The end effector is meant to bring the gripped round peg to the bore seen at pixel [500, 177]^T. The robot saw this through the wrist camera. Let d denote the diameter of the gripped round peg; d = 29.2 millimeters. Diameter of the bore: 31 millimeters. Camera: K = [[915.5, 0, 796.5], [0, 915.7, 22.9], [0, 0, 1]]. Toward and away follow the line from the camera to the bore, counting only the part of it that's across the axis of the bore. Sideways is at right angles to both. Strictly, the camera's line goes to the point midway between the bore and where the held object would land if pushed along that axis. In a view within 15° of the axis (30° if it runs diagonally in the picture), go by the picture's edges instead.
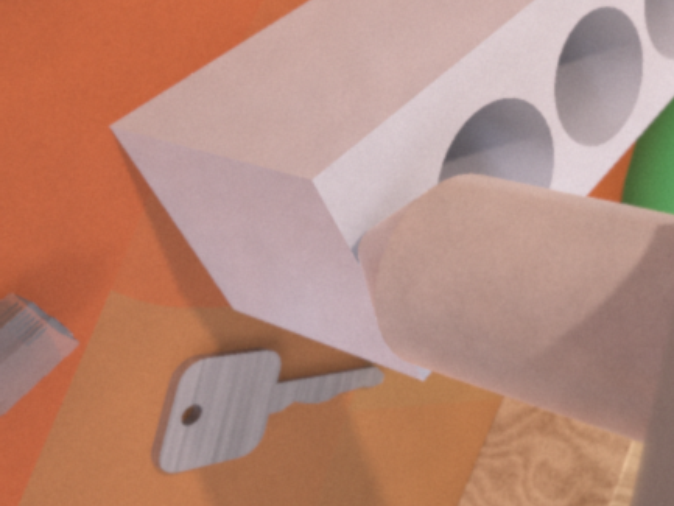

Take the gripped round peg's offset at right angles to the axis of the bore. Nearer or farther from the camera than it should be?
nearer
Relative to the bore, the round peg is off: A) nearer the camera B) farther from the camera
A
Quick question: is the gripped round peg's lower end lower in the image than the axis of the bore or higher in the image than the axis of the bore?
Lower
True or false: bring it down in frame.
False
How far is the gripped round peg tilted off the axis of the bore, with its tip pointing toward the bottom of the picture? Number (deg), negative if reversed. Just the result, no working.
+1
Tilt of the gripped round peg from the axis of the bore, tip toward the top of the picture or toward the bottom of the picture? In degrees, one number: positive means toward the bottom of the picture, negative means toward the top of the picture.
+1
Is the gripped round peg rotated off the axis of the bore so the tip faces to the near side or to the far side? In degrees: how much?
Far side, 1°
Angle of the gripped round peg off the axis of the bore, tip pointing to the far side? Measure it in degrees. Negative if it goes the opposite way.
+1
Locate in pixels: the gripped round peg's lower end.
(376, 246)
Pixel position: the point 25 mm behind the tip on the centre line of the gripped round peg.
(491, 278)
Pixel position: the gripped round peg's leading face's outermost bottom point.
(368, 268)
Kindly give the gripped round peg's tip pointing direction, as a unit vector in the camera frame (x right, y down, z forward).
[-0.90, -0.08, 0.43]
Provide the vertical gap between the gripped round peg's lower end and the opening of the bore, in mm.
2 mm
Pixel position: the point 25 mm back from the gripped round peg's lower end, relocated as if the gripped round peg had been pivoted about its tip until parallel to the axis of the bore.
(492, 281)
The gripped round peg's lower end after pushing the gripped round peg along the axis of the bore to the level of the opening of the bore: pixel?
(368, 244)
